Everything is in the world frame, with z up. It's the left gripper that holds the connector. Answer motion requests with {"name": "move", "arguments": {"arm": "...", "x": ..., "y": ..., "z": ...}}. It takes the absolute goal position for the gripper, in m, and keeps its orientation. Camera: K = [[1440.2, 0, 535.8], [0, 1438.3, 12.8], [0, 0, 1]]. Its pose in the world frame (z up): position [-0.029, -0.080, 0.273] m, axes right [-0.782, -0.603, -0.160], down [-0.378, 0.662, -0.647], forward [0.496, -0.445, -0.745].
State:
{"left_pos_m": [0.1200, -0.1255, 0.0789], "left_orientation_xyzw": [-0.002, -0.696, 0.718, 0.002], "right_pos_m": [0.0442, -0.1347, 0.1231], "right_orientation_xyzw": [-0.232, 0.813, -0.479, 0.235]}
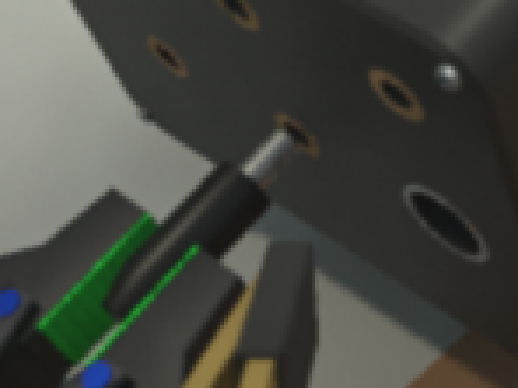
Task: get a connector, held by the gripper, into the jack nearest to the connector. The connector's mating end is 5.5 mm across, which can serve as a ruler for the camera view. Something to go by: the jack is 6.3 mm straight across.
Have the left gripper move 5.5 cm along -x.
{"name": "move", "arguments": {"arm": "left", "x": 0.0650, "y": -0.1255, "z": 0.0789}}
